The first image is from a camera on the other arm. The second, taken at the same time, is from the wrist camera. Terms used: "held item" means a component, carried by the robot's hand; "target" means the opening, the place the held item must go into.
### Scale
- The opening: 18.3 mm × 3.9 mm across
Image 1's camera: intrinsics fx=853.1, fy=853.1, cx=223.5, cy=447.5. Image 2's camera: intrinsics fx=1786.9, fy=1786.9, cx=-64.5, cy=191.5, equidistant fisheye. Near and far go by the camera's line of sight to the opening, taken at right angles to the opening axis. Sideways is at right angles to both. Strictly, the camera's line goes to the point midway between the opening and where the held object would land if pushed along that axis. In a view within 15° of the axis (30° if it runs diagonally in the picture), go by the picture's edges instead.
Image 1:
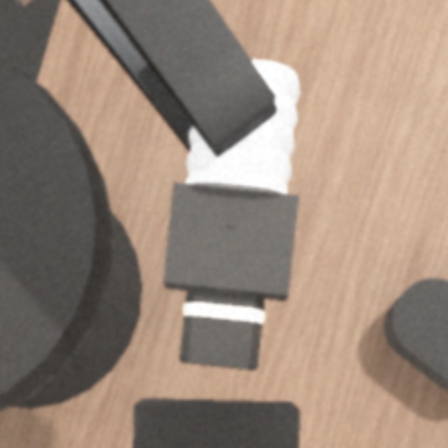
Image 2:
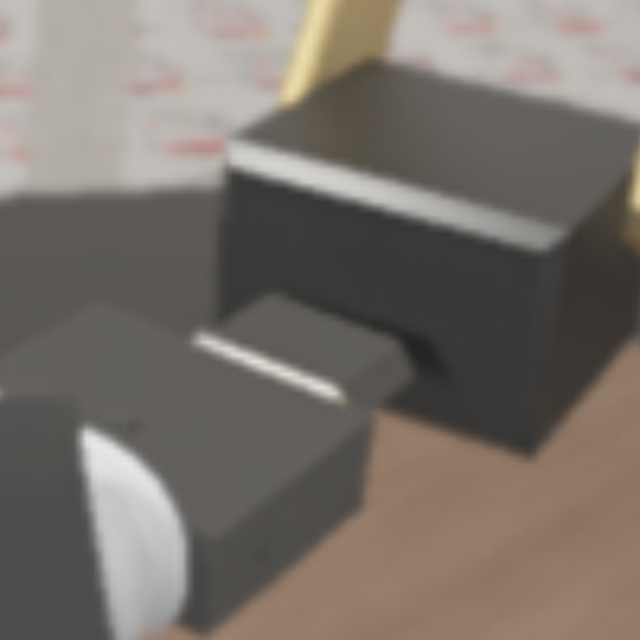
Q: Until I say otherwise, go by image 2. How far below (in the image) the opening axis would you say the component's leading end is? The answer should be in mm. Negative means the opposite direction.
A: -1.7

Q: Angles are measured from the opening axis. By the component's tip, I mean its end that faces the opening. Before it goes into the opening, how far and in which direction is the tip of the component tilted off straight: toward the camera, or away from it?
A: 4.0° toward the camera

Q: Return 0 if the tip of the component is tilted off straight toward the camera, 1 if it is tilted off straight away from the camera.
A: 0

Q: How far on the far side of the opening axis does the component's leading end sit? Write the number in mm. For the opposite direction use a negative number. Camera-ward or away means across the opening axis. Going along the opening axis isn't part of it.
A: -3.3

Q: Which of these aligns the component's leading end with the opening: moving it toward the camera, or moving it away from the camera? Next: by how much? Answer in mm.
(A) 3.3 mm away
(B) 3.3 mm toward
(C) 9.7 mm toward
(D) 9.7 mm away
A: A
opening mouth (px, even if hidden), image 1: (221, 400)
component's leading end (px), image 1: (218, 366)
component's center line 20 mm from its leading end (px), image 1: (229, 256)
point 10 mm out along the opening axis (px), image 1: (222, 347)
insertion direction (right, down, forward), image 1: [-0.03, 1.00, 0.04]
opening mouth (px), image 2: (356, 338)
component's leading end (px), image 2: (333, 328)
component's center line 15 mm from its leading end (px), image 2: (215, 410)
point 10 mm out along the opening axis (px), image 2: (295, 390)
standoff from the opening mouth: 6.2 mm
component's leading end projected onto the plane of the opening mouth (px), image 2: (370, 299)
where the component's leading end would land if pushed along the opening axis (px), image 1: (217, 400)
